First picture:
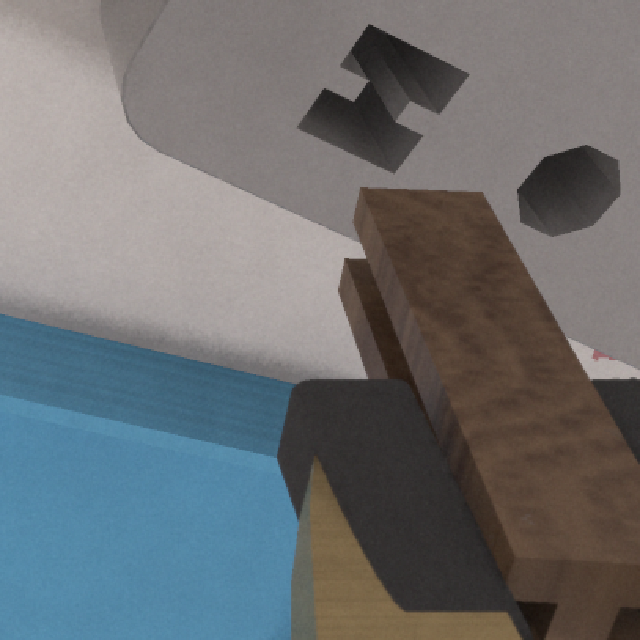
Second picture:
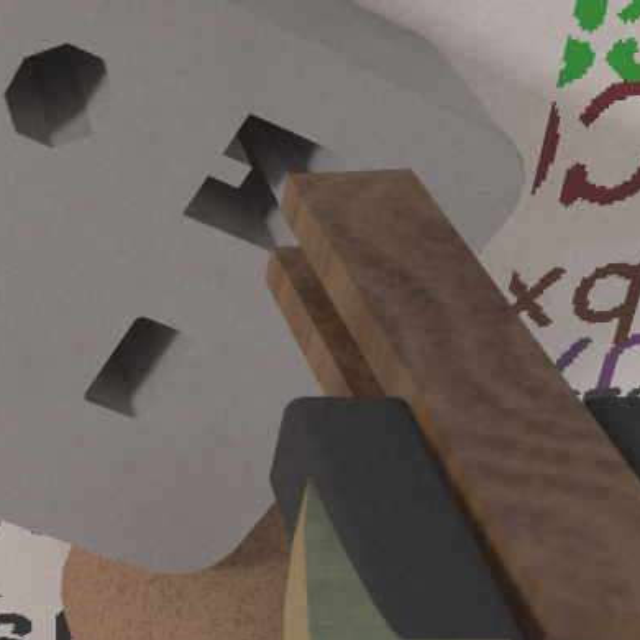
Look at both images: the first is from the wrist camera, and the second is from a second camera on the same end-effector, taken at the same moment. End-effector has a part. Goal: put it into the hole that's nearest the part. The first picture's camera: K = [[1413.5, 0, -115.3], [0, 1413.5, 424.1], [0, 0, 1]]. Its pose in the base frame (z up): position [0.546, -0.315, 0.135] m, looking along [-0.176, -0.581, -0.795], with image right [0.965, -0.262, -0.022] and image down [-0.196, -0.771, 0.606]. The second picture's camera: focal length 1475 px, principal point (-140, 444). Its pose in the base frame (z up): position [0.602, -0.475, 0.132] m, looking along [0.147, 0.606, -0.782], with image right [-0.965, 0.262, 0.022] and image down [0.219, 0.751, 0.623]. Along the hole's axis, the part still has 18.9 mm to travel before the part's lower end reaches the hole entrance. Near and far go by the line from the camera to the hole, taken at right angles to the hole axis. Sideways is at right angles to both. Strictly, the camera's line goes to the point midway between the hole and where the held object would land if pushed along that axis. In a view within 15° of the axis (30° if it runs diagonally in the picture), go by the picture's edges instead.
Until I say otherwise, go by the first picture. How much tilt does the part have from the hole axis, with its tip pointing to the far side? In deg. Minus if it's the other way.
3.6
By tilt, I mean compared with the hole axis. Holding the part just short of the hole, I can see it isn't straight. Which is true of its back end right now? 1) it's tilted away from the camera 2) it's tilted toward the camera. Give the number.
2
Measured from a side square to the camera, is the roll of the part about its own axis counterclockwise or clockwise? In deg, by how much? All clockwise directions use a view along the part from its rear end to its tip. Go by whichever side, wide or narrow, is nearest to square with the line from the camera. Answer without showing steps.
clockwise, 31.6 degrees
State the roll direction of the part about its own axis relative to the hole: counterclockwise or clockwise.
counterclockwise
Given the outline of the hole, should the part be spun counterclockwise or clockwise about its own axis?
clockwise
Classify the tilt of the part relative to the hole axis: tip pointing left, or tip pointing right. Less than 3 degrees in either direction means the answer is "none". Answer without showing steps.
none
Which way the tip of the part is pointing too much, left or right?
It points too much to the right.
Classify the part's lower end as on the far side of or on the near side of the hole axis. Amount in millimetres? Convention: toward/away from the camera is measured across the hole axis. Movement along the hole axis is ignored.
far side, 4.5 mm
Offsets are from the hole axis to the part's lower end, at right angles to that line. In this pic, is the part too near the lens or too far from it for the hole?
Too far
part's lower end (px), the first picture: (408, 242)
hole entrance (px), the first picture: (382, 101)
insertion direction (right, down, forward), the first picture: [0.02, -0.61, 0.79]
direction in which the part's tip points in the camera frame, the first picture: [0.09, -0.58, 0.81]
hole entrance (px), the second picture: (266, 187)
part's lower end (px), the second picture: (336, 225)
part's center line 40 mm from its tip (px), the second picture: (518, 520)
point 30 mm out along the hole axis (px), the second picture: (345, 350)
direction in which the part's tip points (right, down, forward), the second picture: [-0.09, -0.65, 0.76]
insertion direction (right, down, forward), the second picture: [-0.02, -0.62, 0.78]
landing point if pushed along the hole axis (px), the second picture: (285, 132)
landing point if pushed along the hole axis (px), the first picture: (361, 155)
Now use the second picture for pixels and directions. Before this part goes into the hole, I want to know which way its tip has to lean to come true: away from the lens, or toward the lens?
Away from the lens
